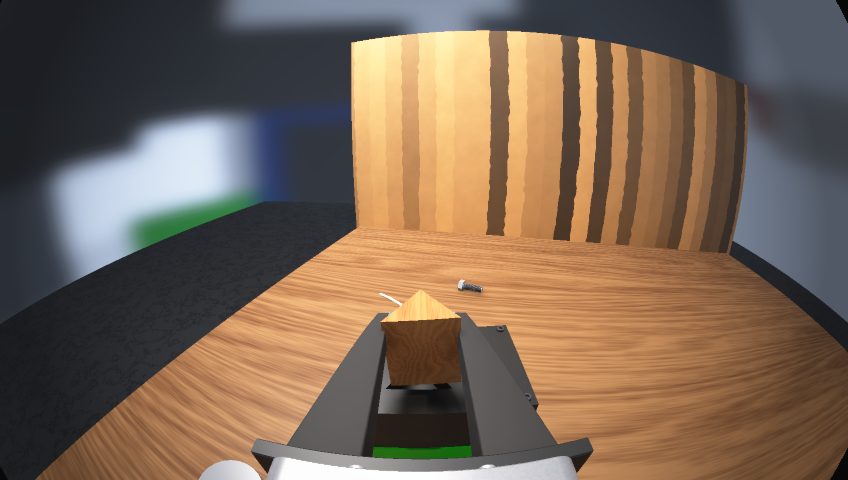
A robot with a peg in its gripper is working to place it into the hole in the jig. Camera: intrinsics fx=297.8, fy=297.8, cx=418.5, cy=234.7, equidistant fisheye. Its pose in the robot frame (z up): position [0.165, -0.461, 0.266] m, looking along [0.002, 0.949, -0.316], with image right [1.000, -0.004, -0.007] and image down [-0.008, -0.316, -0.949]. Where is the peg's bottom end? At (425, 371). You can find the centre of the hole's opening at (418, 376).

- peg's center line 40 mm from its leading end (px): (420, 309)
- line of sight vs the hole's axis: 44.5°
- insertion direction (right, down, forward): [0.01, 0.95, 0.32]
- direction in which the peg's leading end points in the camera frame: [0.07, 0.96, 0.27]
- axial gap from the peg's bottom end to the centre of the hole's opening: 0.88 cm
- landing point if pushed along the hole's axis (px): (425, 382)
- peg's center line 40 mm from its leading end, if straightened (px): (426, 311)

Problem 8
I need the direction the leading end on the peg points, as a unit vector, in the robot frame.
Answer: [0.07, -0.05, -1.00]

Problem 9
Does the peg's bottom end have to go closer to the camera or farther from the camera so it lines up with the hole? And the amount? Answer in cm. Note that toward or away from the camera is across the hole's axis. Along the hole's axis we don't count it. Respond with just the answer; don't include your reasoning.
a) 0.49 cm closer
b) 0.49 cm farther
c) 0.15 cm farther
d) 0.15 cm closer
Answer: b

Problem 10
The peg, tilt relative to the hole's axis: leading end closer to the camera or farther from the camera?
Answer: closer

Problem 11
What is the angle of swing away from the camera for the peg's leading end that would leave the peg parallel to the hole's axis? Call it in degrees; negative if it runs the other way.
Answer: 2.7

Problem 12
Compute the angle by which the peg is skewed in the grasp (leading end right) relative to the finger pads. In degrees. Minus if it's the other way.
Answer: 3.8

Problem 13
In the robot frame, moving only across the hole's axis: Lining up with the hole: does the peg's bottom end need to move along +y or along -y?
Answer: +y

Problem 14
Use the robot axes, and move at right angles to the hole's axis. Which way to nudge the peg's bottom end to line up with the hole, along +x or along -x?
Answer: -x

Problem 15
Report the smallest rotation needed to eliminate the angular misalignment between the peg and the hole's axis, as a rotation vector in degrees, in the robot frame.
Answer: [3, 4, 0]

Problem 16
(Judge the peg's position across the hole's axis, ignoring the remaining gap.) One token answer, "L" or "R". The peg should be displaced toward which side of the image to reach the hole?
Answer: L

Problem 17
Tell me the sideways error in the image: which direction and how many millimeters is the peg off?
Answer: Right, 3.9 mm

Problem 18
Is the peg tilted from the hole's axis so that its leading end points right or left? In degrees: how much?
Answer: right, 3.8°

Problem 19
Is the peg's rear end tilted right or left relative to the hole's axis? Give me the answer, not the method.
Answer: left
